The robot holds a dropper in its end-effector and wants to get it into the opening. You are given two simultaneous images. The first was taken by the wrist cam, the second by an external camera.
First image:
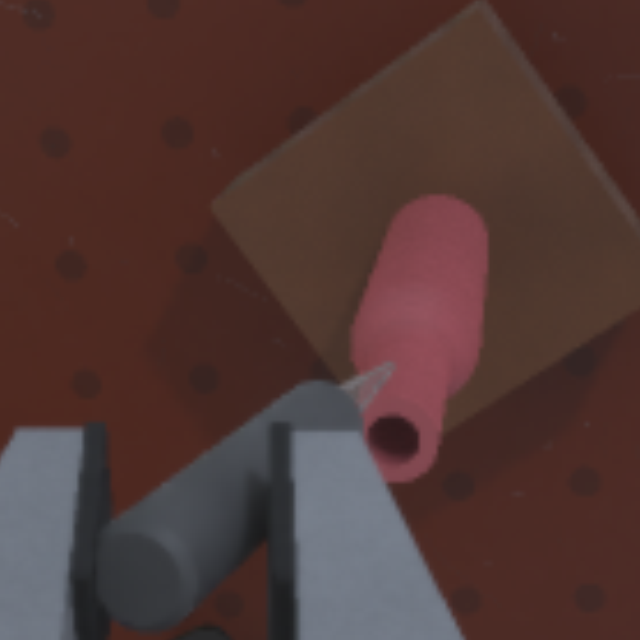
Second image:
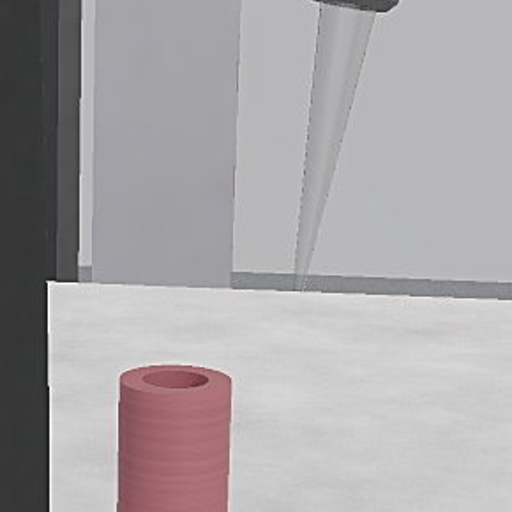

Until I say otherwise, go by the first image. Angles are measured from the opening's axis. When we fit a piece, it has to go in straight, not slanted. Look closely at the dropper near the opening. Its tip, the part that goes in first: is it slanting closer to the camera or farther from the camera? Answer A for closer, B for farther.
B
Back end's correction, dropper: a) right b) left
a
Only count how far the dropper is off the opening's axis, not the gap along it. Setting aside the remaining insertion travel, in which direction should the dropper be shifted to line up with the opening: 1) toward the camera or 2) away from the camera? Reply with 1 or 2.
2
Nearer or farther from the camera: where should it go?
farther
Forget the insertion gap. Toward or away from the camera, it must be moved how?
Away from the camera
